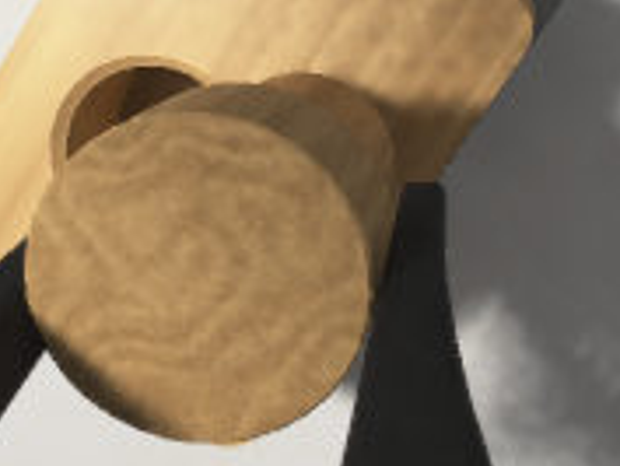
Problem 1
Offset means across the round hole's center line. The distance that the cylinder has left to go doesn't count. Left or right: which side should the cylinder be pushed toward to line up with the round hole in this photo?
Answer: left
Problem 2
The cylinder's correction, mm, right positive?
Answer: -27 mm
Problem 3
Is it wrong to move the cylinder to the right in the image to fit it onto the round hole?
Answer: Yes
